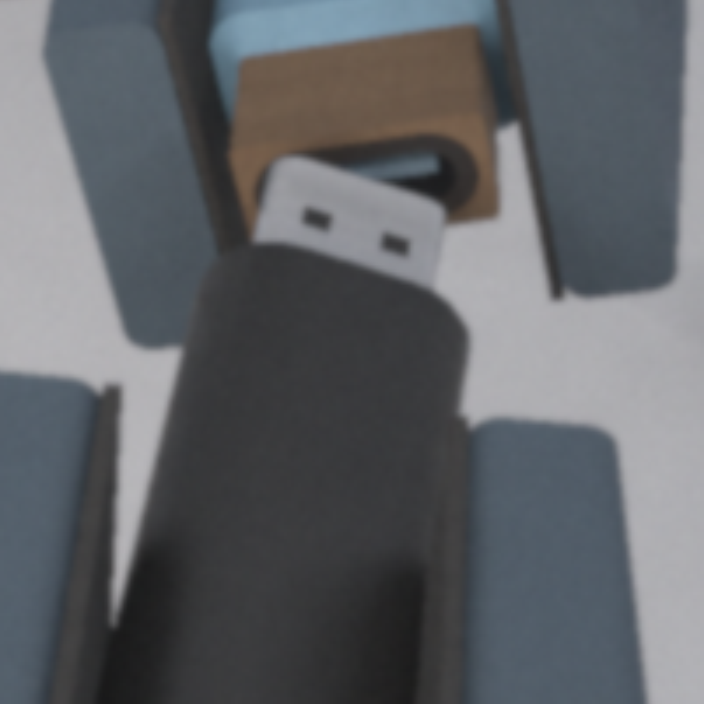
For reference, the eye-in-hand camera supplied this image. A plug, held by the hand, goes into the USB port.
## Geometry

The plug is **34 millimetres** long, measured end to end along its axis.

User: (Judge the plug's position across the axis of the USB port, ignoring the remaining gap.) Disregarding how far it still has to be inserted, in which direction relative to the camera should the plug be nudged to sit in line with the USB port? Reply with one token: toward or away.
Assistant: away
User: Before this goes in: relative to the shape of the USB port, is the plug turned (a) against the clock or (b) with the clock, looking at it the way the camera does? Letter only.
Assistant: b
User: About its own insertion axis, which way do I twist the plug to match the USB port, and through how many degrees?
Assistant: Counterclockwise, through 29.8 degrees.
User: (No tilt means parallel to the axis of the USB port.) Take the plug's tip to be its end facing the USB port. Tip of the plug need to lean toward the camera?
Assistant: No
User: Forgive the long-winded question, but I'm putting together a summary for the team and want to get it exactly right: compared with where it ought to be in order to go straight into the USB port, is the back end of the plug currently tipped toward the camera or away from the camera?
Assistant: Away
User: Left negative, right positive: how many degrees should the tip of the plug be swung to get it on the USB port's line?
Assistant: -7.4°
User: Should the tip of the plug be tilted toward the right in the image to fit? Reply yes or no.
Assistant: no
